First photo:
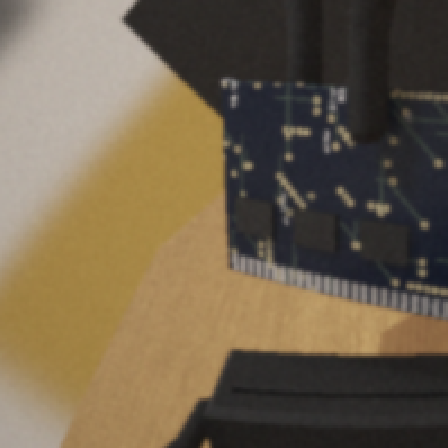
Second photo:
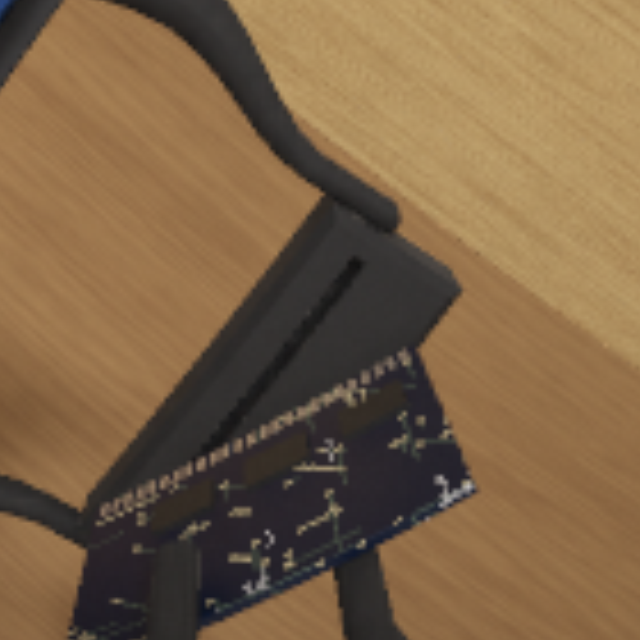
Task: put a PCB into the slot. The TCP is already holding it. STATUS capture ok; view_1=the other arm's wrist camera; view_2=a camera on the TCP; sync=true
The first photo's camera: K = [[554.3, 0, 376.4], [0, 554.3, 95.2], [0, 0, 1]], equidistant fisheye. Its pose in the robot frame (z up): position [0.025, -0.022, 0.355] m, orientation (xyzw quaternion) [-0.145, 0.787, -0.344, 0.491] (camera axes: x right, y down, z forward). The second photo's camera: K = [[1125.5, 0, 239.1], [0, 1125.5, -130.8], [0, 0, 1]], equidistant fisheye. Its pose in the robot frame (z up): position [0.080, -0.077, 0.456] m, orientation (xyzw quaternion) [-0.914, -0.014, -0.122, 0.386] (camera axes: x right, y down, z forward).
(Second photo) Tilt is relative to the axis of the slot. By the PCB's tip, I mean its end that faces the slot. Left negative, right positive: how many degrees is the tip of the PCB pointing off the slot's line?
-2°
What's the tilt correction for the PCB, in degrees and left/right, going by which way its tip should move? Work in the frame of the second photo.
2° right
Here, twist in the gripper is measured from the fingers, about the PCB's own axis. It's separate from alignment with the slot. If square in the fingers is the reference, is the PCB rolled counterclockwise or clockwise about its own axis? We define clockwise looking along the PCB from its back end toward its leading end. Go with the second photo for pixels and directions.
counterclockwise
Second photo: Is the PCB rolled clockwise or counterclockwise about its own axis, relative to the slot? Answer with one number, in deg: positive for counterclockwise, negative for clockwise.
-24
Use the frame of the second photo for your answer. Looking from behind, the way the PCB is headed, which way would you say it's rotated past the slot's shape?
Clockwise.
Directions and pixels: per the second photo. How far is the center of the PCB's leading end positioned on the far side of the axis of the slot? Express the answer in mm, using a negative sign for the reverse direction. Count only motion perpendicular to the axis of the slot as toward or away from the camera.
-2.7
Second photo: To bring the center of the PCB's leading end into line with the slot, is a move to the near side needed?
no
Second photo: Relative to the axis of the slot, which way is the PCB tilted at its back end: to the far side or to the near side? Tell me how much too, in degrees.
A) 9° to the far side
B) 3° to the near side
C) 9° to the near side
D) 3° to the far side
D
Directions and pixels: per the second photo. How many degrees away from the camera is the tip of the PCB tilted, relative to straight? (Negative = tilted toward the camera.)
-3°
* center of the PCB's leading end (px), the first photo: (337, 295)
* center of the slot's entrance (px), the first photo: (349, 394)
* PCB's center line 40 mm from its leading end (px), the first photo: (337, 89)
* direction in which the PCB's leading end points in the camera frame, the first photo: [-0.02, 0.99, 0.10]
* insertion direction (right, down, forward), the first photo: [0.00, 0.99, 0.16]
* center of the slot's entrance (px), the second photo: (263, 384)
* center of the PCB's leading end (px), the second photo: (254, 435)
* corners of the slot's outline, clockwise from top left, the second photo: (353, 258), (363, 265), (178, 497), (167, 490)
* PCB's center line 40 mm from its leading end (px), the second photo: (262, 594)
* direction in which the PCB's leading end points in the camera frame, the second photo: [-0.01, 0.03, 1.00]
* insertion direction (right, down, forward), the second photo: [0.03, 0.08, 1.00]
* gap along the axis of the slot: 27.5 mm
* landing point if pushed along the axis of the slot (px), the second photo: (257, 368)
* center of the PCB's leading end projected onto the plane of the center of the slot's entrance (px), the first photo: (341, 401)
